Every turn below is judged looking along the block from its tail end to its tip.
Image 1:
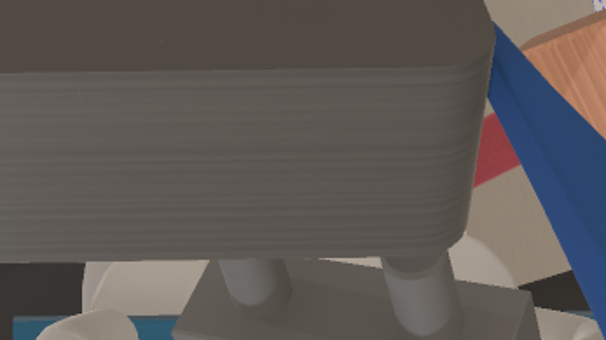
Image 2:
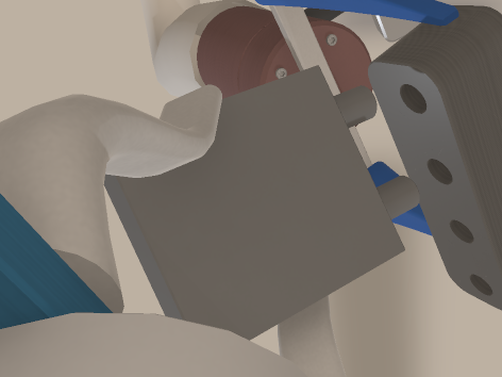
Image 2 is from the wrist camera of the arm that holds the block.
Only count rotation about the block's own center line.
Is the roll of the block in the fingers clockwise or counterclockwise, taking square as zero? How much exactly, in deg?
Counterclockwise, 29 degrees

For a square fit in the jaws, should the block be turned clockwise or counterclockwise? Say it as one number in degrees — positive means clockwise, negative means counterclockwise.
29
